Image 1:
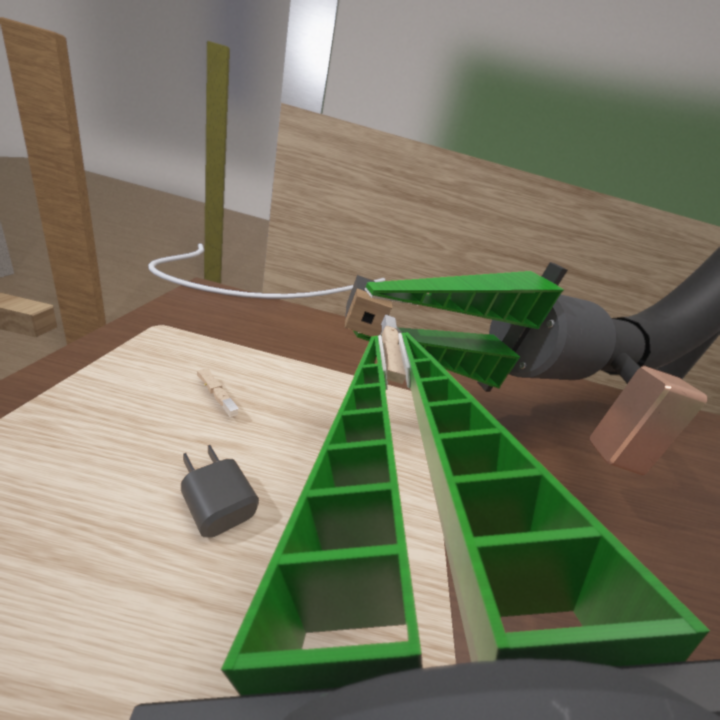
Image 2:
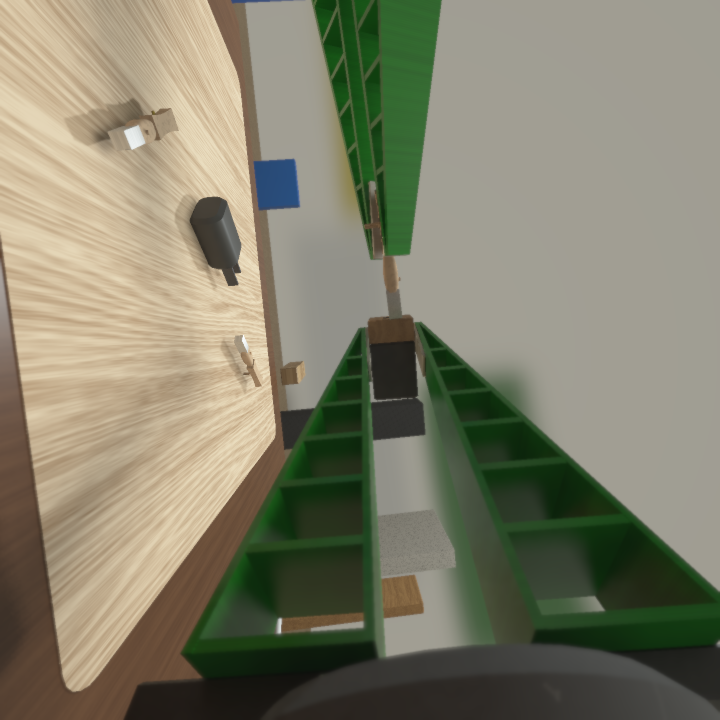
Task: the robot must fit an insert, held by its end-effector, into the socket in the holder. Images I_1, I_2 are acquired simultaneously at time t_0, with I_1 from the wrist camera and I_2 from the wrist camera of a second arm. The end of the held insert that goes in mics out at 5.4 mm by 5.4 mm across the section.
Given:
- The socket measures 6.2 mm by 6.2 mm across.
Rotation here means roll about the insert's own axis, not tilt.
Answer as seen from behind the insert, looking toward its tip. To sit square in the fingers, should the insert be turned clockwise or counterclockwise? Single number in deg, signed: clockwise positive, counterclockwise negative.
-26.1
